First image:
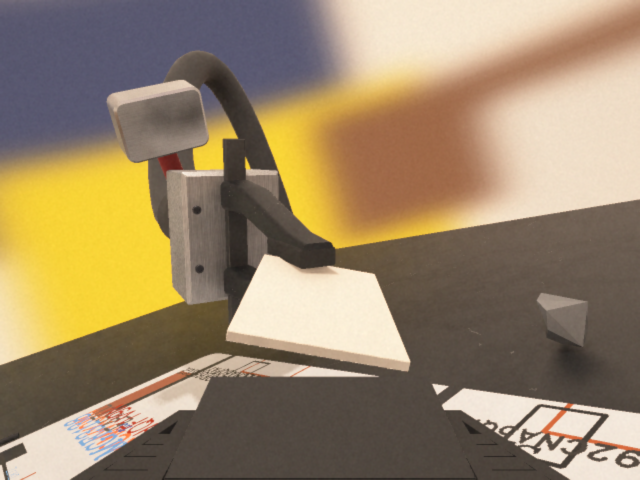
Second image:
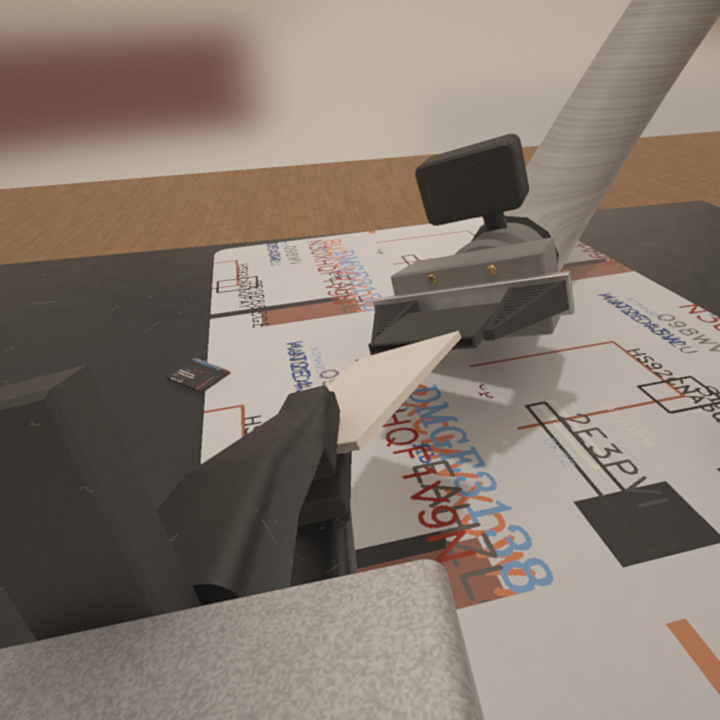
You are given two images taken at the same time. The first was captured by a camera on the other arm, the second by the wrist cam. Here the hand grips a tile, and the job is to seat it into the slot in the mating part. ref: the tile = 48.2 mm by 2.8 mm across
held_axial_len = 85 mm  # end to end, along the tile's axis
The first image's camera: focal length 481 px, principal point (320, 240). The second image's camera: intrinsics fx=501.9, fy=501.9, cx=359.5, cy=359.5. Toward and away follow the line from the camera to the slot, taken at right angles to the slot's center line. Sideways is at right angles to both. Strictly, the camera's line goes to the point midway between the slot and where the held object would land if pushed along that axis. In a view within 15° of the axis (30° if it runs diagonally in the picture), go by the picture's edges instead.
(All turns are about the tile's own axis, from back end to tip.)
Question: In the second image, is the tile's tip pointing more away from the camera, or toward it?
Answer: away

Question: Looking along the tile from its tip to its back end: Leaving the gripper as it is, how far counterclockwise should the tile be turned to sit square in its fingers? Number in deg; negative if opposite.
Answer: +10
